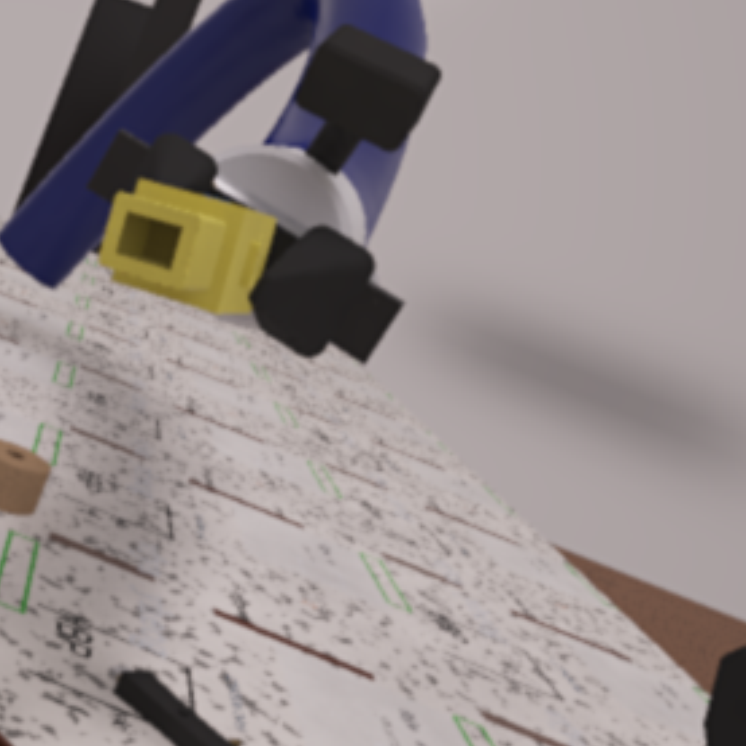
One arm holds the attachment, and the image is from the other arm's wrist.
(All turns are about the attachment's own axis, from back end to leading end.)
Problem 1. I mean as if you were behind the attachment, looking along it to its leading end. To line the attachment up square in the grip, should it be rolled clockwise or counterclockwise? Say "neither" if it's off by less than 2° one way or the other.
Counterclockwise

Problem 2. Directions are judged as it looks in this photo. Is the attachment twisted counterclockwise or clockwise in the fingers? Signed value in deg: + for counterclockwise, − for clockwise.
16

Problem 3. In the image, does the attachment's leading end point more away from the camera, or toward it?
Toward

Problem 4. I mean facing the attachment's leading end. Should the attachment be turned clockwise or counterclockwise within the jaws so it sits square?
Clockwise

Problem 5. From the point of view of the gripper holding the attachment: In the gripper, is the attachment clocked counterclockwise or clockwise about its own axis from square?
Clockwise
